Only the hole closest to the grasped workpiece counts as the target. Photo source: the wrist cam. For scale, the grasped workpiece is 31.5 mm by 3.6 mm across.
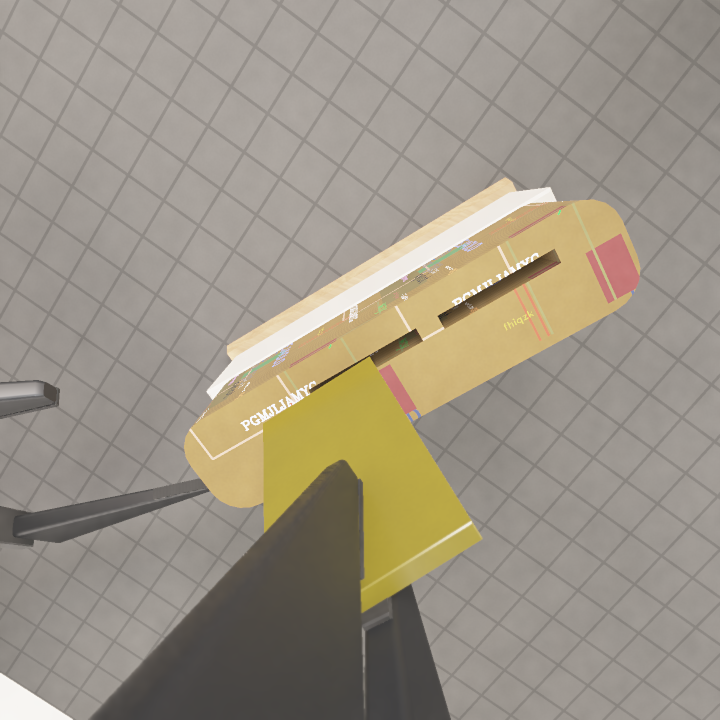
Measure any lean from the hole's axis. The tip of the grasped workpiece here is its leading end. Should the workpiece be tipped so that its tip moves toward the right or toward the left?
Its tip should move toward the right.
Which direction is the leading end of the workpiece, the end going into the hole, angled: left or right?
left
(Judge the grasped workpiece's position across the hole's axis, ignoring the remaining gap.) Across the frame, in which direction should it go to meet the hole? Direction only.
right
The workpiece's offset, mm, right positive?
-10.6 mm
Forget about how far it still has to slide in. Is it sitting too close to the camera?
No
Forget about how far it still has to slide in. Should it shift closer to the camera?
Yes
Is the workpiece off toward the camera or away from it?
away
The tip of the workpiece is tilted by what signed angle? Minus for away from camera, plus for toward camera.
+1.9°
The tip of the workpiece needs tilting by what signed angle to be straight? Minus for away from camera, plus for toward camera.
-1.9°
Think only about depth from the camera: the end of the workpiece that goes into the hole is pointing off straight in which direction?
Toward the camera
